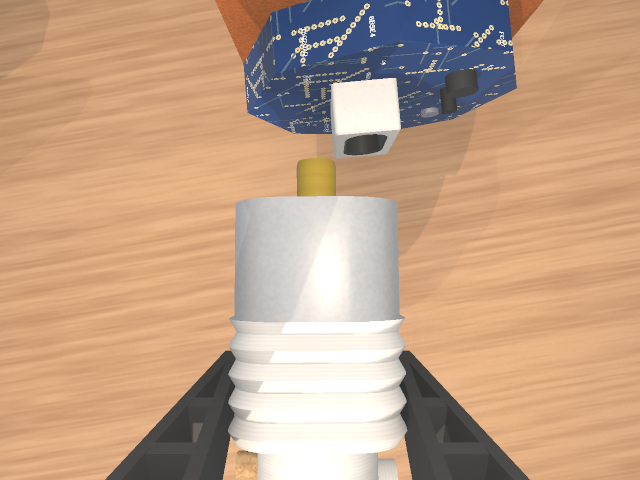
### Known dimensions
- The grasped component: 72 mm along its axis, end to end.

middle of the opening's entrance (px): (364, 145)
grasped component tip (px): (316, 168)
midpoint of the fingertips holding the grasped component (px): (317, 360)
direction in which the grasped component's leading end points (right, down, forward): [-0.01, -1.00, 0.08]
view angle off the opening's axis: 77°
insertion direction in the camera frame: [-0.08, -1.00, 0.04]
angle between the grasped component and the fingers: 64°
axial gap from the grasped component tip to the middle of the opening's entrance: 5.1 mm
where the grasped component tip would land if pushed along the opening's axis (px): (314, 144)
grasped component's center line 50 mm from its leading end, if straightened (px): (336, 407)
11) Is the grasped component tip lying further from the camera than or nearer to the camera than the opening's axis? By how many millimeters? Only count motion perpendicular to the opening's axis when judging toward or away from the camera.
nearer, 6.0 mm
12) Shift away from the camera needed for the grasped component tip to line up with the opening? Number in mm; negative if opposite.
+6.0
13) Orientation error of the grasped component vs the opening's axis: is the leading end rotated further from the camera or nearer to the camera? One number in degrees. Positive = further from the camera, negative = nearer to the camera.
+2
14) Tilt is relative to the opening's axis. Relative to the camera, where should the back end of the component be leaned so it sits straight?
Away from the camera
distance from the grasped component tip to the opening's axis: 12.3 mm
